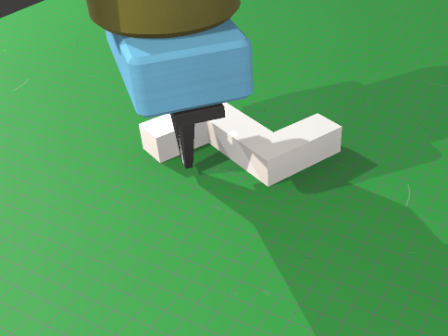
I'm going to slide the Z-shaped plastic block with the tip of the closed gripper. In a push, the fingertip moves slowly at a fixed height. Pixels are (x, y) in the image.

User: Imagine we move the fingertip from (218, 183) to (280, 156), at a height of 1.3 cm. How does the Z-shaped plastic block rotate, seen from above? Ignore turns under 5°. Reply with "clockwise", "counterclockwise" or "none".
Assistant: counterclockwise
